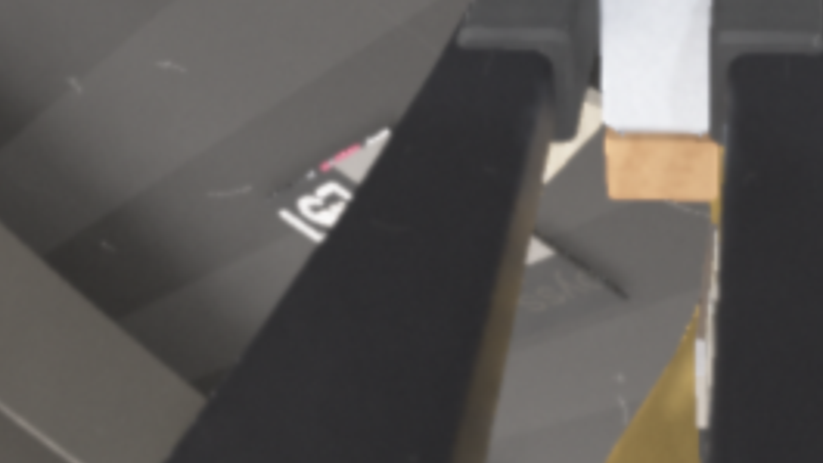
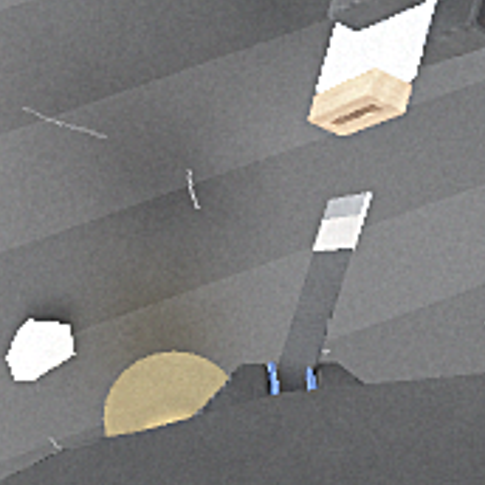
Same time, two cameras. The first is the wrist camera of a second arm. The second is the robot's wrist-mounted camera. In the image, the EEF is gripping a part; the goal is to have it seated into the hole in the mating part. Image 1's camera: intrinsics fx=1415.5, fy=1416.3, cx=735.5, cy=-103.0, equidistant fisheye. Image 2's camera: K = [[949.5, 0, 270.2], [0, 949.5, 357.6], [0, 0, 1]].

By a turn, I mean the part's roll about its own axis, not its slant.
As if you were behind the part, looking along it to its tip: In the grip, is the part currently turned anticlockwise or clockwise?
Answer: clockwise
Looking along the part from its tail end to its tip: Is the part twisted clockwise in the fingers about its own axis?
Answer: yes
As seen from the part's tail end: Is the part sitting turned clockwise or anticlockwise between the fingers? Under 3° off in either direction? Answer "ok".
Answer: clockwise
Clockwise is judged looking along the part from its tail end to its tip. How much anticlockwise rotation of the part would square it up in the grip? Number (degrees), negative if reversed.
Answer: 21.1
